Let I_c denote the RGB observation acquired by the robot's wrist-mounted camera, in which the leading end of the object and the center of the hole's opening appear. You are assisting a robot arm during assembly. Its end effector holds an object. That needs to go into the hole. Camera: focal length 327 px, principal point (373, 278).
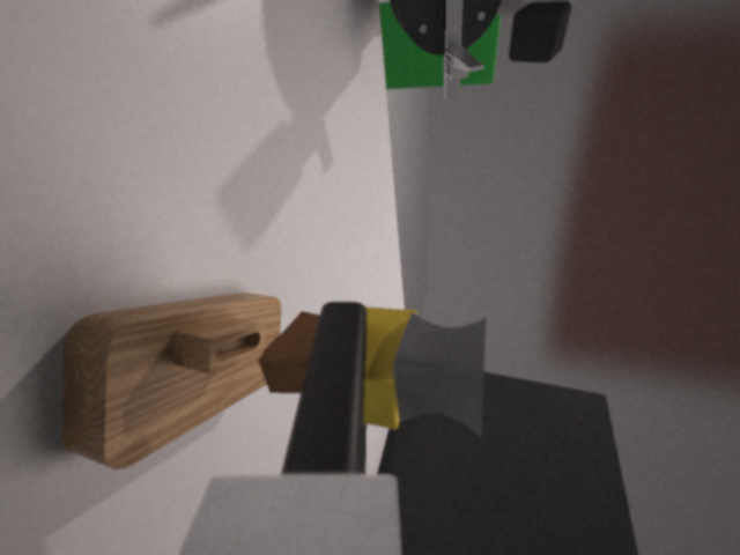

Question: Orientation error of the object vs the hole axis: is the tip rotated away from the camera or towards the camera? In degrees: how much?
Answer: Away, 4 degrees
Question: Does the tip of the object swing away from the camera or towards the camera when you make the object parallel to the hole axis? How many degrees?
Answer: Towards, 4 degrees
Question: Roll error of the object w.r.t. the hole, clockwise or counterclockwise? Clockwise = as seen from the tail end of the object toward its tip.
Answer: Counterclockwise
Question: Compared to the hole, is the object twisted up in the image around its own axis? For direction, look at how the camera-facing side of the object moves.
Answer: No
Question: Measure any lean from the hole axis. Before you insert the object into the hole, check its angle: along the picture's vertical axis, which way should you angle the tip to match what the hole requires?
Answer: Up
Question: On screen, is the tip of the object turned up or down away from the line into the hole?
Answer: down
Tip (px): (270, 346)
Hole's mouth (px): (240, 346)
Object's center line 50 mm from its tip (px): (409, 364)
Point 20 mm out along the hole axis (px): (289, 356)
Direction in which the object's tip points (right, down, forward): [-0.94, -0.04, 0.33]
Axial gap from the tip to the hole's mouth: 11 mm
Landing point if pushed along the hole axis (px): (243, 341)
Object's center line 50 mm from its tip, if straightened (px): (409, 375)
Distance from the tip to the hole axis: 2 mm
